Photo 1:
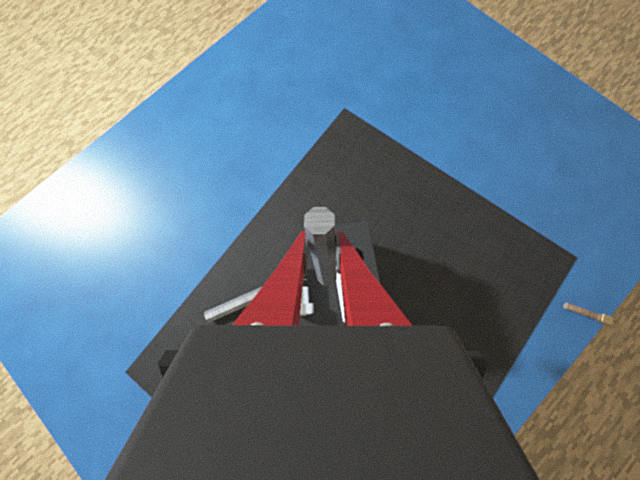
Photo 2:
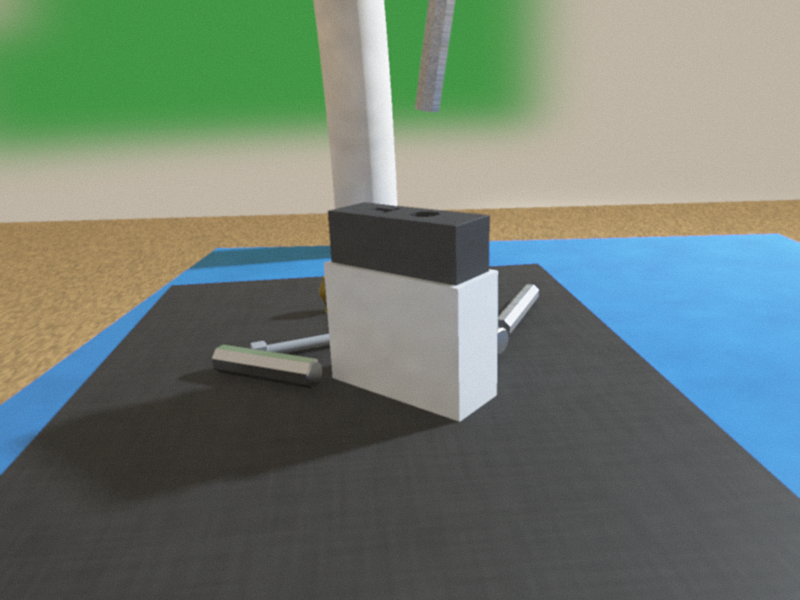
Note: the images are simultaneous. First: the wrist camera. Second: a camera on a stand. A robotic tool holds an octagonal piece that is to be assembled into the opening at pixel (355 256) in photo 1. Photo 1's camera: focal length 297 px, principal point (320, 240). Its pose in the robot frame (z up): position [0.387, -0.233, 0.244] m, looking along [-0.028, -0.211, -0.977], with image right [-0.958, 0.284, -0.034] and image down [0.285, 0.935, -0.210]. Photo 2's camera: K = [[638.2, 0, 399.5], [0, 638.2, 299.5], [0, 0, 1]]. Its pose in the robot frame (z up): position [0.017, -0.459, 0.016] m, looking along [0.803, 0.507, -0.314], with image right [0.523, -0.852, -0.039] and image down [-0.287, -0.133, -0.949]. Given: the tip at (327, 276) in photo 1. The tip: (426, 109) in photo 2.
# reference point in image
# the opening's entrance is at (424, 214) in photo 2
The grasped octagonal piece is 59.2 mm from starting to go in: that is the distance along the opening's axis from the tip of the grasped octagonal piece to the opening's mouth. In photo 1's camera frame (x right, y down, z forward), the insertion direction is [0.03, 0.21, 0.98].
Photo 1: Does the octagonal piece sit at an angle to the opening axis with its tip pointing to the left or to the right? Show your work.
Tip at (327, 276)
50 mm back along its center line: (324, 254)
If it were straight, that would be at (326, 269)
The difference has a component of 2.5 px to the left
At about 1.54 px/mm, that's 2.5 / 1.54 = 1.6 mm
Its rear end leans asin(1.6 / 50) = 2° that way, so its tip points to the right
=> Right
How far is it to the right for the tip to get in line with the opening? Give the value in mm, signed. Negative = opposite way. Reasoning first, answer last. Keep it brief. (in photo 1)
Tip at (327, 276), opening at (355, 256)
Gap along the axis ≈ 59.2 mm
Pushed straight in, it lands at (328, 281)
Its miss has a component of 28.2 px to the left
Scale that way ≈ 0.99 px/mm
Offset = 28.2 / 0.99 = 28.5 mm
=> 28.5
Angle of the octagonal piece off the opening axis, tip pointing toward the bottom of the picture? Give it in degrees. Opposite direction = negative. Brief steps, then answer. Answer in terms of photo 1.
Tip at (327, 276)
50 mm back along its center line: (324, 254)
If it were straight, that would be at (326, 269)
The difference has a component of 15.5 px toward the top of the picture
At about 1.53 px/mm, that's 15.5 / 1.53 = 10.1 mm
Its rear end leans asin(10.1 / 50) = 12° that way, so its tip points toward the bottom of the picture
=> 12
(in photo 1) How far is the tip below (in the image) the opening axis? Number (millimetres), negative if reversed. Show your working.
Tip at (327, 276), opening at (355, 256)
Gap along the axis ≈ 59.2 mm
Pushed straight in, it lands at (328, 281)
Its miss has a component of 24.8 px toward the bottom of the picture
Scale that way ≈ 0.99 px/mm
Offset = 24.8 / 0.99 = 25.1 mm
=> 25.1
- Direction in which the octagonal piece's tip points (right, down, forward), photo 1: [0.07, 0.40, 0.91]
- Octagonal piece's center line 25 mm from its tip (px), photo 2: (432, 67)
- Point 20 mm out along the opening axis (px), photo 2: (423, 180)
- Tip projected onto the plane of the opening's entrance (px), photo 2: (429, 203)
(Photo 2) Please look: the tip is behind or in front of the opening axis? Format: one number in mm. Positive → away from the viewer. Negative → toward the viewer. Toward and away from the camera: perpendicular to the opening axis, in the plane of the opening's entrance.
37.8
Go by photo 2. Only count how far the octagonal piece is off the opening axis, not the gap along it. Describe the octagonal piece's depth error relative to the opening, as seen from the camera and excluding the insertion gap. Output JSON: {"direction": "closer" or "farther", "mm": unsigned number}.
{"direction": "farther", "mm": 37.8}
